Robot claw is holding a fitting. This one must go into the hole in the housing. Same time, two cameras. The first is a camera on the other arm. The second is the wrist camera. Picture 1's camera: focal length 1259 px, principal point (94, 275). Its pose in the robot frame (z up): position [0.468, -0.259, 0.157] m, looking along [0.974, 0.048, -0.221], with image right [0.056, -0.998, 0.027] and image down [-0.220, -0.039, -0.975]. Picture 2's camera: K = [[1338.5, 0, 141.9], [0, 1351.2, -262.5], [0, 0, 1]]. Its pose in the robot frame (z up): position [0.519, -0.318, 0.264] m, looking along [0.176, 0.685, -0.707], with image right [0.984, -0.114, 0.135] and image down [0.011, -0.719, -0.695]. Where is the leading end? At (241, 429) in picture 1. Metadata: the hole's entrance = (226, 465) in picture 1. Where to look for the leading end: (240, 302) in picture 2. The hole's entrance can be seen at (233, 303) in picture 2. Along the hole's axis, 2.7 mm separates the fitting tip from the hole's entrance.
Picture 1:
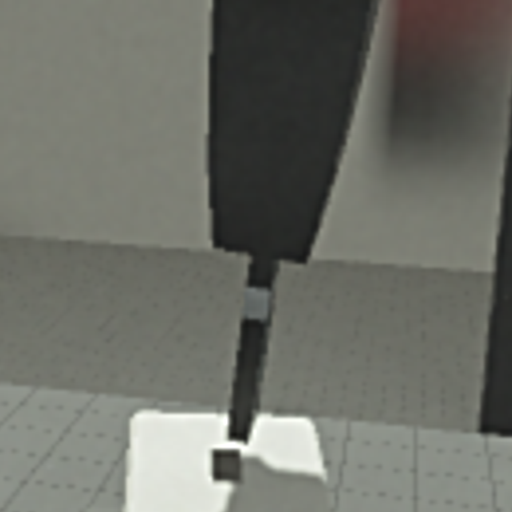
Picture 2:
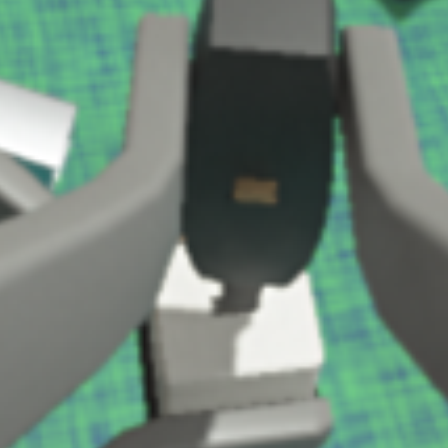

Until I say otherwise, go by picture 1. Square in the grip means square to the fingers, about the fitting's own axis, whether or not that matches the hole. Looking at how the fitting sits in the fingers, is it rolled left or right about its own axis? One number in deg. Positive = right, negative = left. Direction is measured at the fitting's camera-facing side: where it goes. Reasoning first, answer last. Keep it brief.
Across its leading end, its midline runs from (230, 426) to (252, 431)
Square in the fingers, that would run from (230, 427) to (252, 431)
So it's rolled about 2° left
So: -2
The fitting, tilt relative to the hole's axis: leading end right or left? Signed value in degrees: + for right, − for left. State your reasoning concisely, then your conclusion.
Leading end at (241, 429)
20 mm back along its center line: (279, 159)
If it were straight, that would be at (257, 155)
The difference has a component of 21.9 px right
At about 15.51 px/mm, that's 21.9 / 15.51 = 1.4 mm
Its tail end leans asin(1.4 / 20) = 4° that way, so its leading end points left
So: -4
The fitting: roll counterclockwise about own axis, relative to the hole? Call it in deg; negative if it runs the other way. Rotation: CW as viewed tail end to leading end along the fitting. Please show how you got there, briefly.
Across its leading end, its midline runs from (230, 426) to (252, 431)
Matched to the hole, that would run from (230, 428) to (253, 430)
So it's rolled about 13° clockwise
So: -13
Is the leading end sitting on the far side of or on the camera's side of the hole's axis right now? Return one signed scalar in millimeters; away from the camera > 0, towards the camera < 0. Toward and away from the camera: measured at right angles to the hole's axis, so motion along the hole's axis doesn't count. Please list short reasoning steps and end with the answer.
Picture 1: leading end at (241, 429), hole at (226, 465)
Picture 2: leading end at (240, 302), hole at (233, 303)
Let g be the gap along the axis, d the offset away from picture 1's camera, and s the offset to the right in picture 1
s ≈ 1.0 mm
In picture 1 it looks 2.6 mm out along the axis: 0.87 g + 0.49 d = 2.6
In picture 2 it looks 0.7 mm across the axis (right is positive): 0.98 d + 0.2 s = 0.7
Solving: g = 2.7 mm, d = 0.5 mm
So: 0.5
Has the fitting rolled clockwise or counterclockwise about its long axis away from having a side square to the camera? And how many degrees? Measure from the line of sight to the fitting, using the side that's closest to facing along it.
Hard to tell from this view: probably between 32° clockwise and 1° clockwise. A closer look or another angle would help.
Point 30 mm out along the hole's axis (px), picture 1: (248, 45)
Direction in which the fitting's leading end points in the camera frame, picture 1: [-0.08, 0.92, 0.38]
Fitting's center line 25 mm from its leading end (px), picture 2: (249, 211)
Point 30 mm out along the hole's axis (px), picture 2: (248, 169)
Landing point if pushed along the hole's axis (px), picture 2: (238, 312)
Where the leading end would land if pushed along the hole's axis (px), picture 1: (239, 463)
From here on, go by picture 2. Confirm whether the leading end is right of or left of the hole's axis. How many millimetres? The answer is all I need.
0.7 mm right
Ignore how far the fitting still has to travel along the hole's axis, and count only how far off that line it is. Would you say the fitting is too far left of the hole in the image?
No
